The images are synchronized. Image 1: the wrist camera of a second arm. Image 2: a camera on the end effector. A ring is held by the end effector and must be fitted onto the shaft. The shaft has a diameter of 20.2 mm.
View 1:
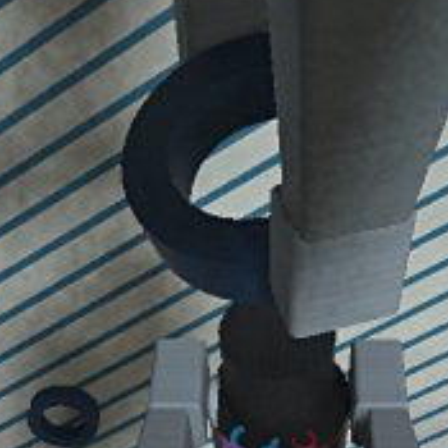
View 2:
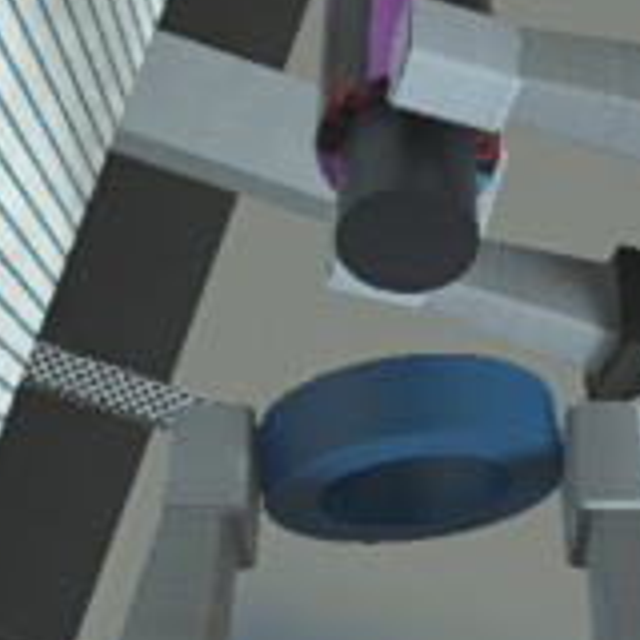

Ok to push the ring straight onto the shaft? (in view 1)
No. Tilt the ring's rear end 12° to the right and 11° further from the camera, pivoting on its leading end. Then push it straight on.
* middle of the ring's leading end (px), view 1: (274, 187)
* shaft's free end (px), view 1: (277, 331)
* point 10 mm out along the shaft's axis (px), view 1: (276, 291)
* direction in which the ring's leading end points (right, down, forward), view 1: [0.20, 0.38, 0.90]
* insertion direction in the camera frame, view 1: [0.00, 0.56, 0.83]
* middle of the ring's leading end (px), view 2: (406, 420)
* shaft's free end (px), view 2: (406, 243)
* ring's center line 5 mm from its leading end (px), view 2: (411, 457)
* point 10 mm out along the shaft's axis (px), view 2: (406, 296)
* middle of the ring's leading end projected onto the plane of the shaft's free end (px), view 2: (407, 243)
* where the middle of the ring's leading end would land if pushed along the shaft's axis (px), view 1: (277, 331)
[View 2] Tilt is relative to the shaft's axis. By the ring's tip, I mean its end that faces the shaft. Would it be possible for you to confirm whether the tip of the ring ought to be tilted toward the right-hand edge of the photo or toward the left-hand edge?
It ought to be tilted toward the right-hand edge.
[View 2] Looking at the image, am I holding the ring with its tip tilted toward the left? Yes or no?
Yes
